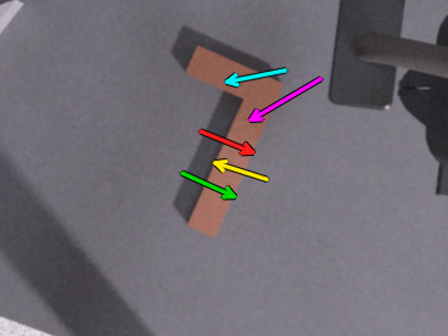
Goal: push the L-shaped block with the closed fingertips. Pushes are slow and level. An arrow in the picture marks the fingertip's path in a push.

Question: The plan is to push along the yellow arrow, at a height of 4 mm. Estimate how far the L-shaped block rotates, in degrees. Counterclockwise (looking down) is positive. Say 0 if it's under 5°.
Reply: -20
